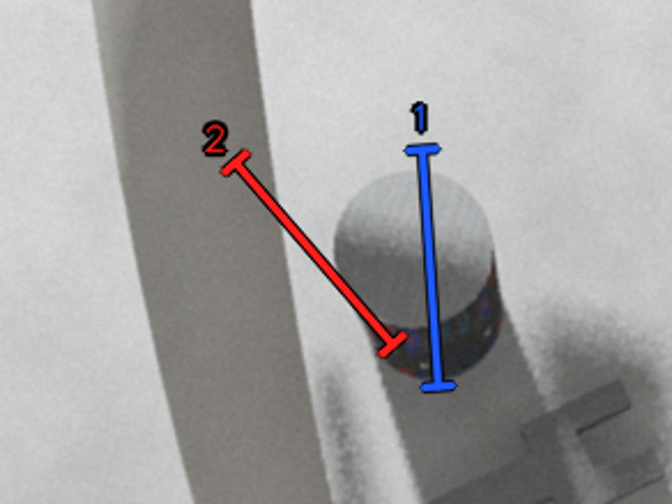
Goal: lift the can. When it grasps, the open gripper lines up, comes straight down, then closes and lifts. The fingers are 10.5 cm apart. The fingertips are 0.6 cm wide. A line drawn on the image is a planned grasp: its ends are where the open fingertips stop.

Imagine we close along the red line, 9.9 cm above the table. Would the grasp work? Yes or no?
No
